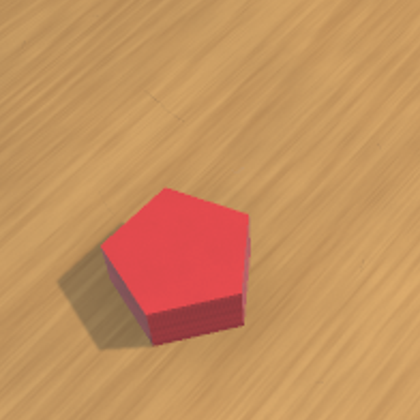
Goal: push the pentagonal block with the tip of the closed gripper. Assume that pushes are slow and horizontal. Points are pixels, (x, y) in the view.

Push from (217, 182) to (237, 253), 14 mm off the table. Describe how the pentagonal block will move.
It slides, and turns clockwise by about 25° (seen from above).
